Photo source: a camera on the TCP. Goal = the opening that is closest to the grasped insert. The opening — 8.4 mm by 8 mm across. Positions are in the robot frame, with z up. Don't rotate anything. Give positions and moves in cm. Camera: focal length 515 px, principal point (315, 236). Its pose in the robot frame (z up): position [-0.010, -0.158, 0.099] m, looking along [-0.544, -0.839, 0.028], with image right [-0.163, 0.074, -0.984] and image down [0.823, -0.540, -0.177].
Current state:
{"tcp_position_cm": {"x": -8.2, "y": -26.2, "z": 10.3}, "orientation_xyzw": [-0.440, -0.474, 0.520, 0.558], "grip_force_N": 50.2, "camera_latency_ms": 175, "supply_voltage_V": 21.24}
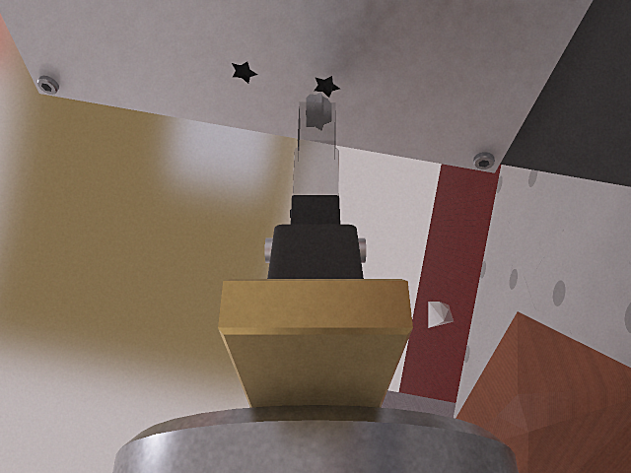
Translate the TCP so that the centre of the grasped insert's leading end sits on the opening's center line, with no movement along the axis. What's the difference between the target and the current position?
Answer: {"x": 0.0, "y": -0.1, "z": -0.1}
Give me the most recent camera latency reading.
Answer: 175 ms
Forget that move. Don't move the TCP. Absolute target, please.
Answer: {"x": -8.2, "y": -26.2, "z": 10.3}
